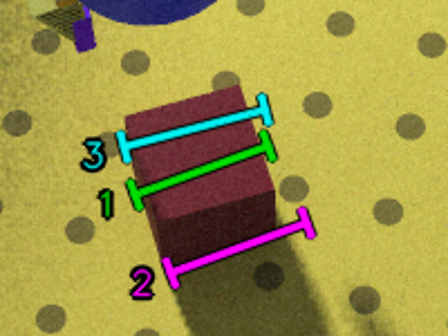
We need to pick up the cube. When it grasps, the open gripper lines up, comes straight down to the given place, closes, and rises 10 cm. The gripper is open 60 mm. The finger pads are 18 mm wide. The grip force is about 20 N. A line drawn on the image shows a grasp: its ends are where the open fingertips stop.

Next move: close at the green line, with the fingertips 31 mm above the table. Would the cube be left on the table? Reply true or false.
false
